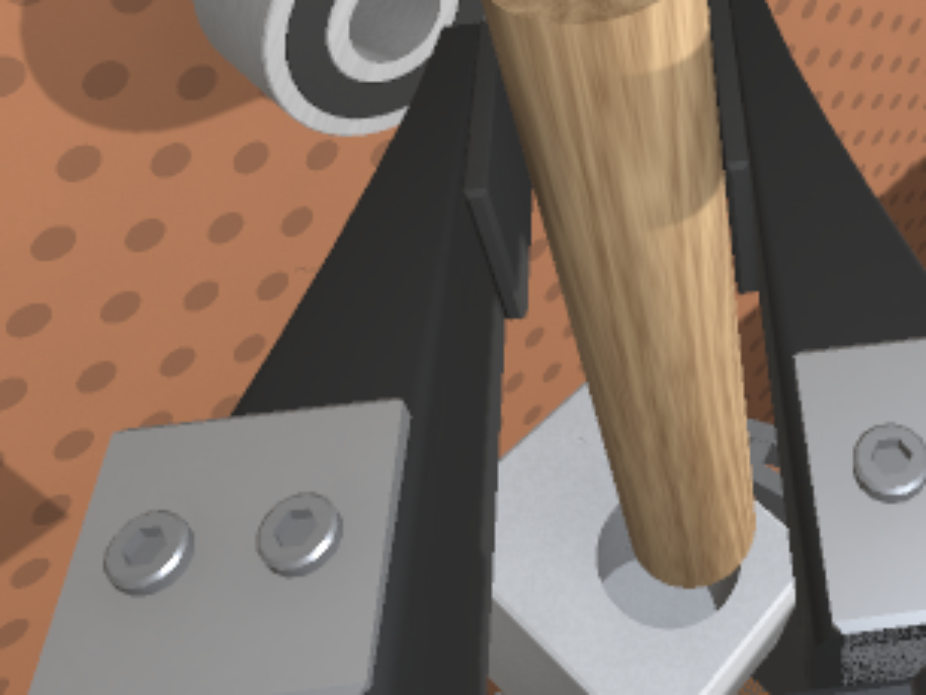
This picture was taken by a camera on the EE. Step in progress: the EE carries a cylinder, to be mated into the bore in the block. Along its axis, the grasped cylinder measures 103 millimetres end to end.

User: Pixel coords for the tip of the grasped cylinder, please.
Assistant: (692, 524)
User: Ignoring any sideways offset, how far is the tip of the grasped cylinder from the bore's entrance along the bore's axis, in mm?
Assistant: 1.8 mm
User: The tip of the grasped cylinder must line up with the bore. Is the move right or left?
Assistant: Left
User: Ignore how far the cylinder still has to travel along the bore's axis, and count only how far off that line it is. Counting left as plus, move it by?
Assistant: 2.1 mm
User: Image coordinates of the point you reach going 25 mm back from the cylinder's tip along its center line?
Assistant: (677, 437)
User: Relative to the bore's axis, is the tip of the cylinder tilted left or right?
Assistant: Right
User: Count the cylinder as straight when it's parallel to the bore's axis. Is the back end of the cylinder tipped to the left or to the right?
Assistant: left
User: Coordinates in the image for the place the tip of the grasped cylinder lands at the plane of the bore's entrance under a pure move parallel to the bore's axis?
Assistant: (691, 529)
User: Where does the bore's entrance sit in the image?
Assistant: (669, 553)
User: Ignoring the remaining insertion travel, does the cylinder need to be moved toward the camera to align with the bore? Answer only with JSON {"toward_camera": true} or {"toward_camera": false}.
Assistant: {"toward_camera": true}
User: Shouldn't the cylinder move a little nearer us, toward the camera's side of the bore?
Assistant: Yes
